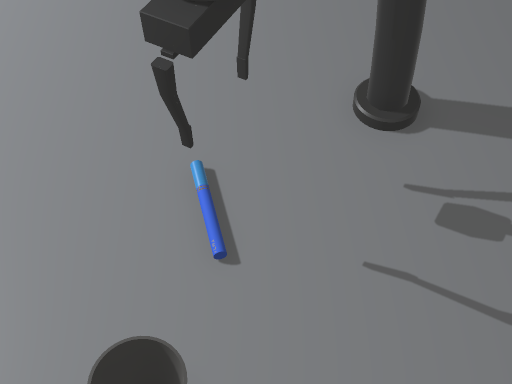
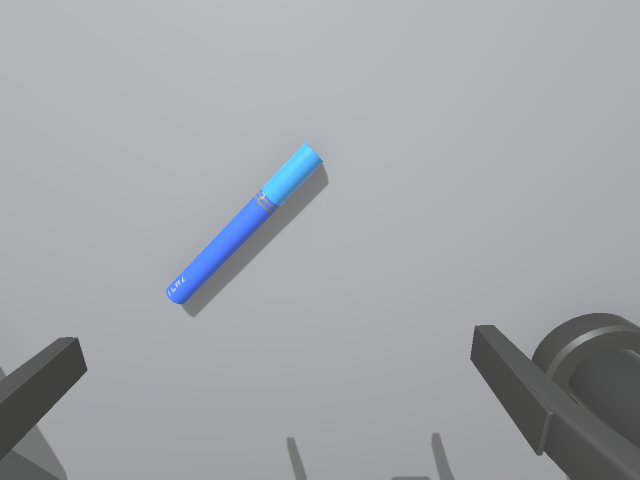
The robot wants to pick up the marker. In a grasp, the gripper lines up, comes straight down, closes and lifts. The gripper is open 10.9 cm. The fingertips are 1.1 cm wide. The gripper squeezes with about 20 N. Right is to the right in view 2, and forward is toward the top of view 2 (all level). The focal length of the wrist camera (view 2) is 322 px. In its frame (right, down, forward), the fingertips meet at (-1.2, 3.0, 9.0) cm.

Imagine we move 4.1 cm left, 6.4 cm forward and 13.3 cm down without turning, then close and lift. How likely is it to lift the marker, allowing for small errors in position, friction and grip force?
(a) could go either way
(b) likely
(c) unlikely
c
